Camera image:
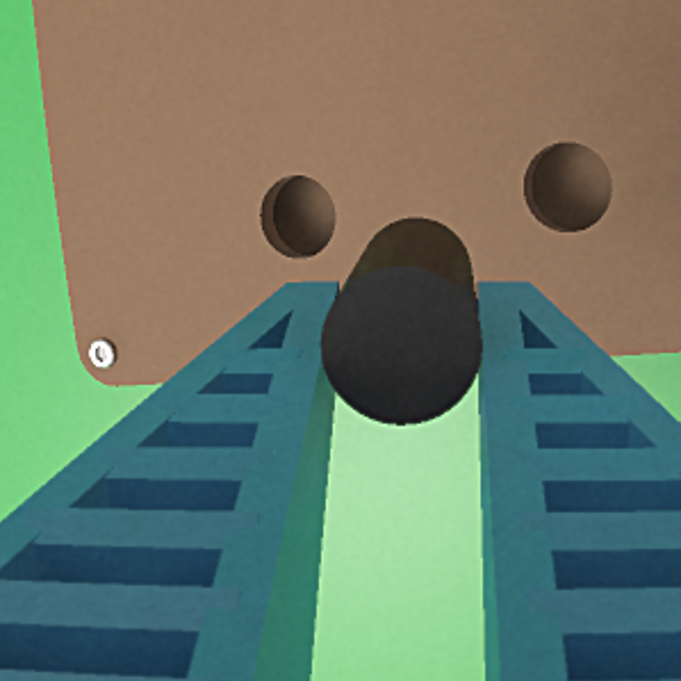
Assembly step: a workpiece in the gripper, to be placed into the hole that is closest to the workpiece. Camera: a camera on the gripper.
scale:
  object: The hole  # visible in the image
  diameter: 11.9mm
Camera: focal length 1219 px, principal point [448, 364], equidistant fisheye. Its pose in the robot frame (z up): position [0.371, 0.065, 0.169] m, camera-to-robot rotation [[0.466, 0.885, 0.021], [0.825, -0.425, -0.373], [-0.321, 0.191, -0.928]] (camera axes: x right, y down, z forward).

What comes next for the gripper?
Tilt the workpiece's back end 6 degrees toward the top of the picture and 18 degrees away from the viewer, pivoting on its tip. Move the workpiece 4.6 mm toward the top of the picture and 8.7 mm toward the viewer. Then guide it straight in.
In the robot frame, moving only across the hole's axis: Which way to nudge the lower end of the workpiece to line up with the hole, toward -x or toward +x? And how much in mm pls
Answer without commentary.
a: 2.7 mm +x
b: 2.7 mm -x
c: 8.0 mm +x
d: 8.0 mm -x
b
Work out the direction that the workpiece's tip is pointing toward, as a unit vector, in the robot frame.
[-0.16, -0.28, -0.95]
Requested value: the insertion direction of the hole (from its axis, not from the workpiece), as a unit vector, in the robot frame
[0.00, 0.00, -1.00]
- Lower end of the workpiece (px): [416, 273]
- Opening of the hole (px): [567, 187]
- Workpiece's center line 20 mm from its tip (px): [409, 303]
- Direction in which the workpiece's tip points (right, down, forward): [0.00, -0.21, 0.98]
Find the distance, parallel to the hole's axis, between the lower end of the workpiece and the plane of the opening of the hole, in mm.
Unclear when looking along the axis: roughly 28 to 45 mm. A side view would help.
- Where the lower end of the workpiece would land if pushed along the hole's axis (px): [516, 238]
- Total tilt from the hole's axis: 19 degrees
